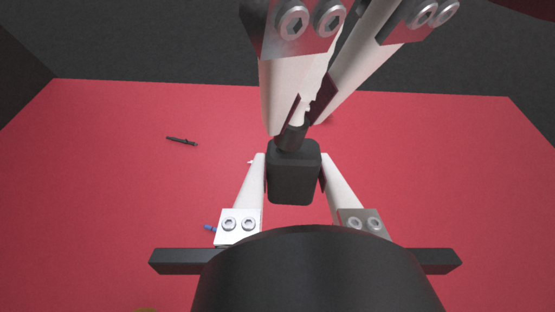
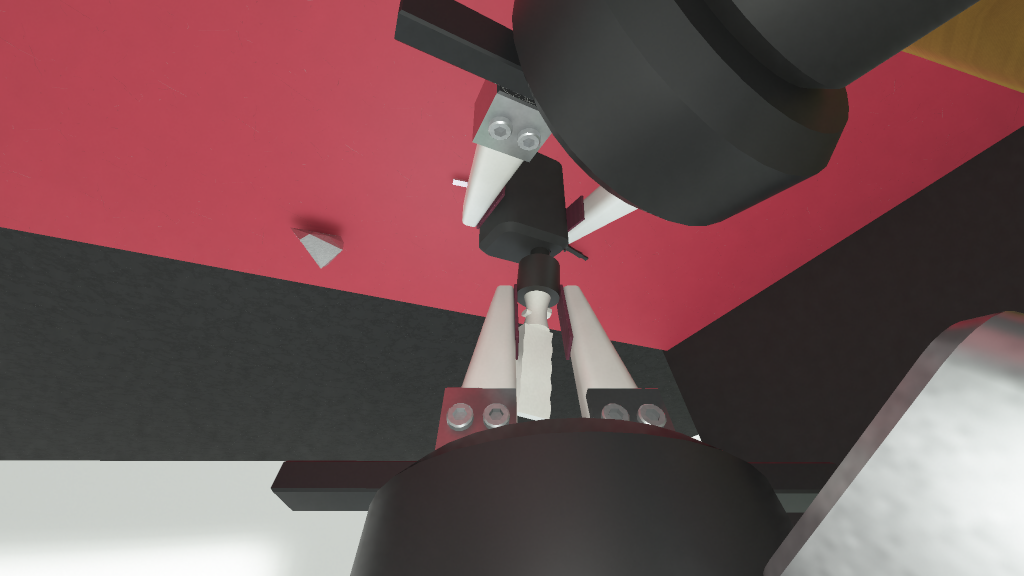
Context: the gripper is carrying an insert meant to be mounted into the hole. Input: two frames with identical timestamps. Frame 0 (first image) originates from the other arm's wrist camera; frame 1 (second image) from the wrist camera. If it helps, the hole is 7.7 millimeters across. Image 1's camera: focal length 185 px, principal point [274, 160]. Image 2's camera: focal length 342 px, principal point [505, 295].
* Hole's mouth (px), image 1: [282, 149]
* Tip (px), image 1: [284, 149]
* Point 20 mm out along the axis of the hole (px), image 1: [283, 117]
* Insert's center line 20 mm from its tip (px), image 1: [294, 120]
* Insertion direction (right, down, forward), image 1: [0.00, 0.74, 0.68]
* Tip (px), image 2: [539, 252]
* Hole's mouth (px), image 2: [540, 252]
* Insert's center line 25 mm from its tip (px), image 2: [536, 309]
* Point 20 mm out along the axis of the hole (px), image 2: [543, 300]
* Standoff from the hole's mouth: 1 mm
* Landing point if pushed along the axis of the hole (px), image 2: [539, 249]
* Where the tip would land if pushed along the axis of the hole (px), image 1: [284, 151]
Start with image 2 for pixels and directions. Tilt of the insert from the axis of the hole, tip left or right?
Right
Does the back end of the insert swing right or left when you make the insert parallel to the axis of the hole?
Right
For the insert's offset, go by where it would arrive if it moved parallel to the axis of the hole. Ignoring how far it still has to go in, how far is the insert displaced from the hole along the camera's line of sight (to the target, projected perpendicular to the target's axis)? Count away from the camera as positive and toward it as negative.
-2 mm
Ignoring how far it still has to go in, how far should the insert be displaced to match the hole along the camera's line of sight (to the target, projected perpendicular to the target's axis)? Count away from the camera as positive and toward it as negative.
+2 mm
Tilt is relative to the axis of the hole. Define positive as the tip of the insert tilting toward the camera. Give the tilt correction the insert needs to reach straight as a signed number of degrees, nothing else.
11
